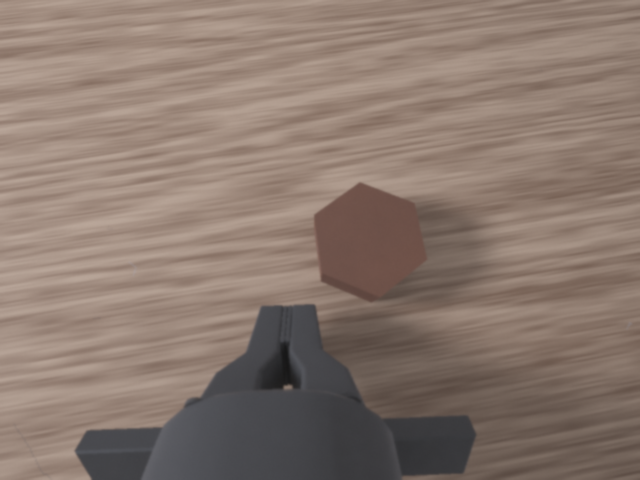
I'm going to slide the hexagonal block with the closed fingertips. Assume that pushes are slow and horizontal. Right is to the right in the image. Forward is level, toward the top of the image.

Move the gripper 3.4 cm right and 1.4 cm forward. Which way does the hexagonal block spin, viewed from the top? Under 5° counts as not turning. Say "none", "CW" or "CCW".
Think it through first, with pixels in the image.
The push goes from (289, 327) to (376, 289).
In the image, it goes mostly right.
The center of mass is at (365, 243).
The push's line passes below the center of mass.
Pushing right, below the center of mass, turns it counterclockwise.
Answer: CCW
